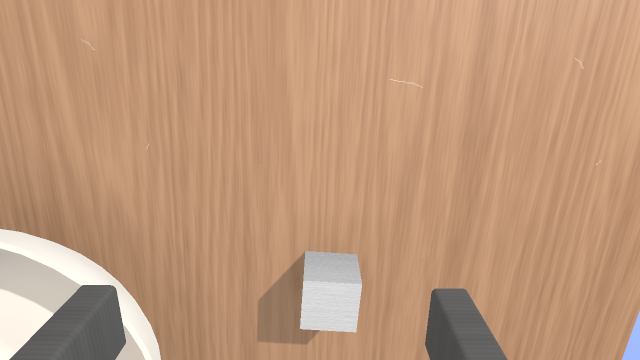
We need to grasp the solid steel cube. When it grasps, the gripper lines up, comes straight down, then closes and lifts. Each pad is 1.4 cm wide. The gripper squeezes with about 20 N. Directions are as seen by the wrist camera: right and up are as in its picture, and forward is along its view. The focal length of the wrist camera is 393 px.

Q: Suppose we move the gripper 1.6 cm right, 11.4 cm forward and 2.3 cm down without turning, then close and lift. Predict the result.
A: It's held firmly, and lifts cleanly.
